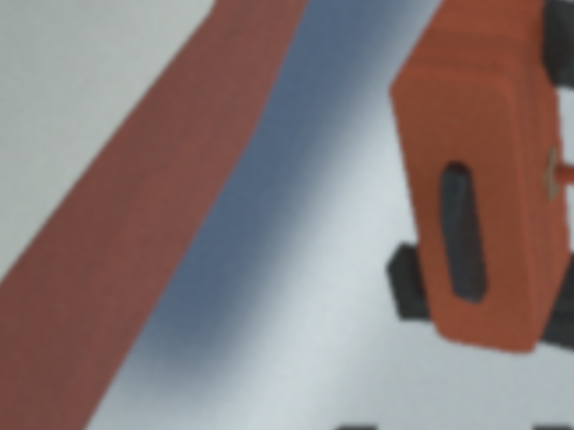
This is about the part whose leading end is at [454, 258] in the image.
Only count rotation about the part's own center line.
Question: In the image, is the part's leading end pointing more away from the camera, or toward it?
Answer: Toward
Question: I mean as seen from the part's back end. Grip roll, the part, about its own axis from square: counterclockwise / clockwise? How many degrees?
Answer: Clockwise, 30 deg
